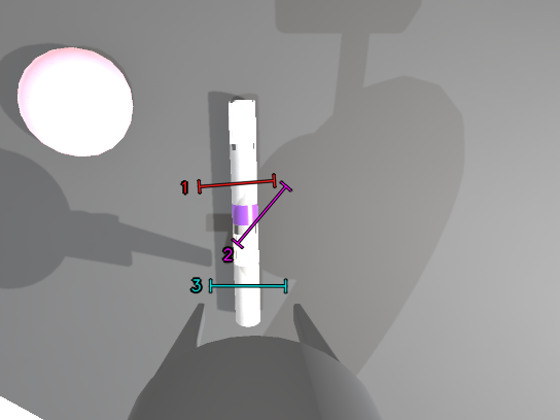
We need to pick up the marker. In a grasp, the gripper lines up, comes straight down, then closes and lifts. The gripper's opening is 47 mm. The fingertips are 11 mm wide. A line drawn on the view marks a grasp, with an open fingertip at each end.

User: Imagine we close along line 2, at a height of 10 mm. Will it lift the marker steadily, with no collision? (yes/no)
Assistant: no
